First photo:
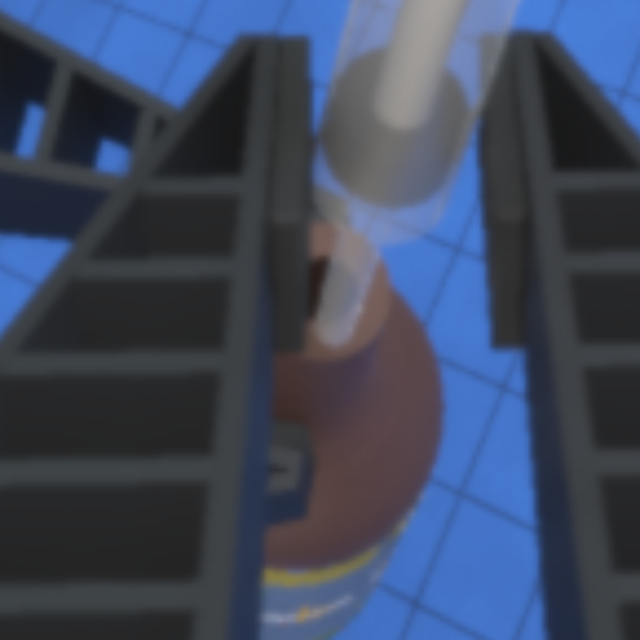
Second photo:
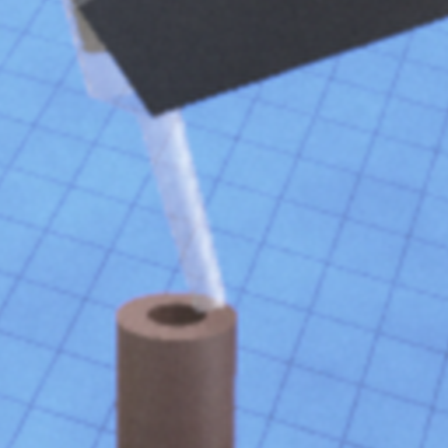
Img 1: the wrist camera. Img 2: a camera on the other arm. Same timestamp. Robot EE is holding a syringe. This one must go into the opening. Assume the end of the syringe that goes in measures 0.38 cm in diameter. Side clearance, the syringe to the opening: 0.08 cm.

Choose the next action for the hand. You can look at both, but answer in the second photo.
Swing the syringe's tail end 15 deg to the right and 3 deg toward the viewer, pivoting on its tip. Shift the syringe 3 mm to the left and 1 mm toward the viewer. Then slide it straight in.
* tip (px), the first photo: [333, 328]
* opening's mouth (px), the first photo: [324, 289]
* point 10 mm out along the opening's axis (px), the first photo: [332, 254]
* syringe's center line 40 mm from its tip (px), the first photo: [423, 36]
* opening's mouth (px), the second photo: [176, 314]
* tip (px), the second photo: [210, 304]
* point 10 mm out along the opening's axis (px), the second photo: [177, 211]
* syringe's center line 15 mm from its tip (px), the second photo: [168, 151]
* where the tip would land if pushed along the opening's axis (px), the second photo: [210, 309]
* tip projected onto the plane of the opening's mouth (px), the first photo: [332, 330]
